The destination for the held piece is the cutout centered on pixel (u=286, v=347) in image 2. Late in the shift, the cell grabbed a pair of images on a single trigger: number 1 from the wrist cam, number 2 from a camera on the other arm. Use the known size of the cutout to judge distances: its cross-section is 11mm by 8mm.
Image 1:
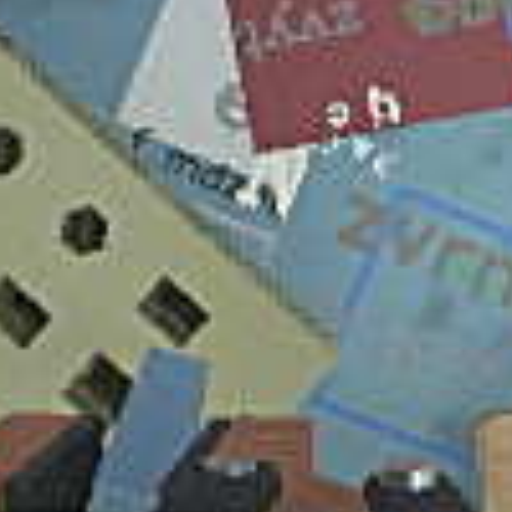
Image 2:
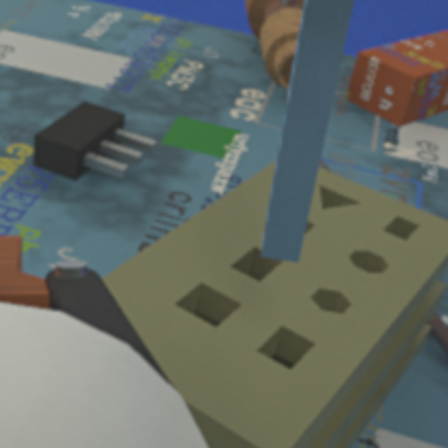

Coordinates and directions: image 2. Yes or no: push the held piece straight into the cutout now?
No. Tilt the held piece's back end 6° further from the camera, pivoting on its tip. Roll it 26° clockwise, as seen from its back end. Shift the held piece 6 mm to the right and 6 mm further from the camera. Then slide it straight in.

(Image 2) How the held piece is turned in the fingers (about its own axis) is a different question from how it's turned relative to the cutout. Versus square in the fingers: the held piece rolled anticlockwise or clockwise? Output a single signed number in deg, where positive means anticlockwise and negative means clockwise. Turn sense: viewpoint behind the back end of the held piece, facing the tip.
-16
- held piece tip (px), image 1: x=173, y=373
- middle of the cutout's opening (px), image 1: x=172, y=312
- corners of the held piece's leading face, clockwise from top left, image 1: x=149, y=345, x=209, y=361, x=198, y=402, x=138, y=386
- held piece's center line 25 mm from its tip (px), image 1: x=165, y=405
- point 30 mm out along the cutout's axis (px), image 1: x=147, y=324
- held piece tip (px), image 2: x=281, y=243
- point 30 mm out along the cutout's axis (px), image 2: x=318, y=226
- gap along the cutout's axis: 28 mm
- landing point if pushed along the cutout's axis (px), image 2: x=253, y=358
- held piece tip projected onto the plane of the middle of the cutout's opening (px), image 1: x=194, y=356

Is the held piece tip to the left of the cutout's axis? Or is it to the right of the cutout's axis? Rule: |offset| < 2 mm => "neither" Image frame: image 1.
right
